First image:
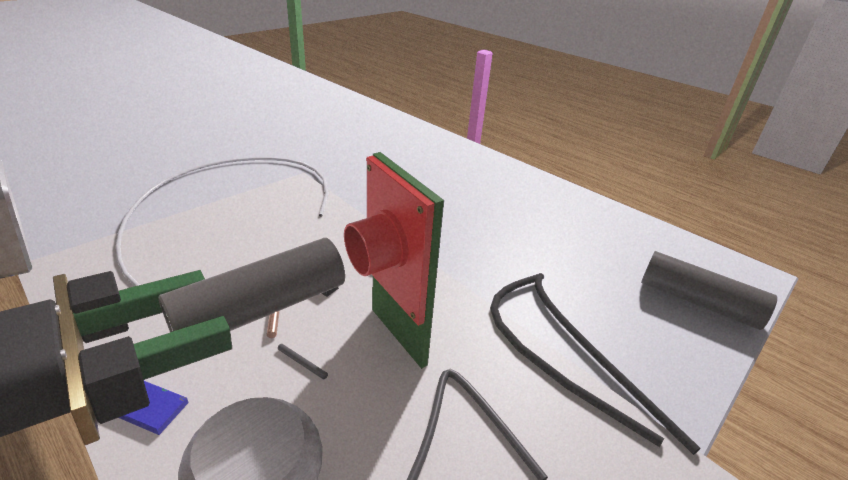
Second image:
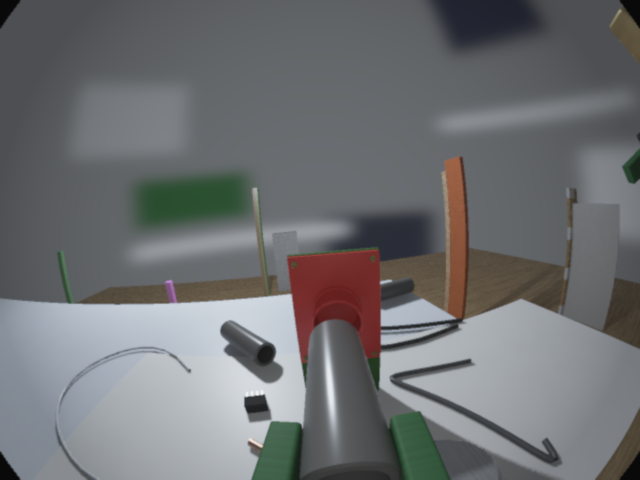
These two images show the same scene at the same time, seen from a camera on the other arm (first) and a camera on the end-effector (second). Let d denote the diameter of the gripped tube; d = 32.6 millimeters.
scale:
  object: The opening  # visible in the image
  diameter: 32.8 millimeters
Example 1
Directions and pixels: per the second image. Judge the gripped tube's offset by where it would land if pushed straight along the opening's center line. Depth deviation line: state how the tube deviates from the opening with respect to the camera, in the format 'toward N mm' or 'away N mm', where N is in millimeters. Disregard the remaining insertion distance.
away 4.7 mm

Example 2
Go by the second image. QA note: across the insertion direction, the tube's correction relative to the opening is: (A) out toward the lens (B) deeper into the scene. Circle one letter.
A

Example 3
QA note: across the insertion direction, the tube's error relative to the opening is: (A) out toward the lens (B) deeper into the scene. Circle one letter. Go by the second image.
B

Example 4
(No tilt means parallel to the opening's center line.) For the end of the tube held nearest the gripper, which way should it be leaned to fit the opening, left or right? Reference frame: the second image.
left

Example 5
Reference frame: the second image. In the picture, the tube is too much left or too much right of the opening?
Too much left

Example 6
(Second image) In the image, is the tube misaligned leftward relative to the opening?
Yes
